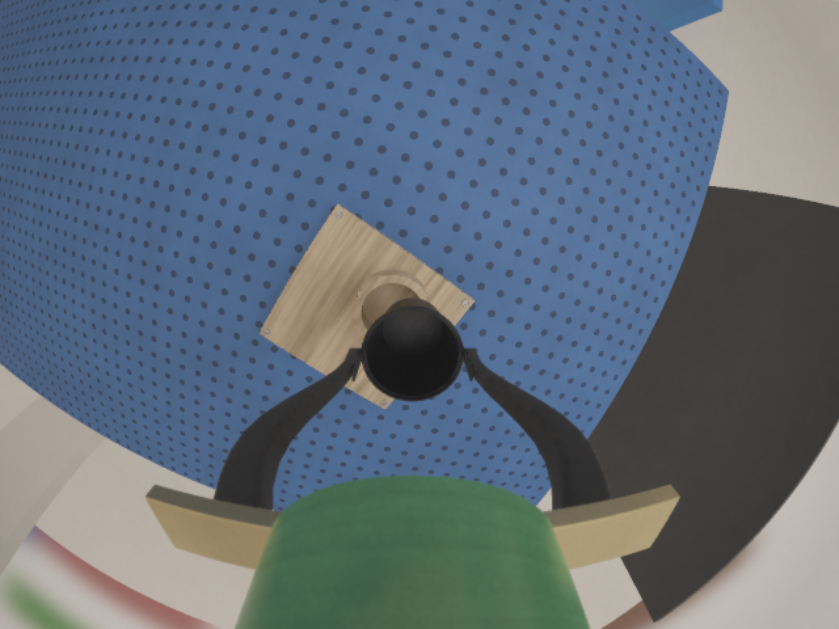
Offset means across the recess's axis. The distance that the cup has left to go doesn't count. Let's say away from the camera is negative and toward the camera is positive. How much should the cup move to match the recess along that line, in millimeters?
+3.3 mm

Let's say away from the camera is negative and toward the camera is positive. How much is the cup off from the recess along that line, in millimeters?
-3.3 mm

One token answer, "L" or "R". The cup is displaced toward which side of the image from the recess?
R

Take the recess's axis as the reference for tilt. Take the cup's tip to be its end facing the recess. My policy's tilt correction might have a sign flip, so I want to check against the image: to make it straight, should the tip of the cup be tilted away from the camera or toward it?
The tip should be tilted toward the camera.

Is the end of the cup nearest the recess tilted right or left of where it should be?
right
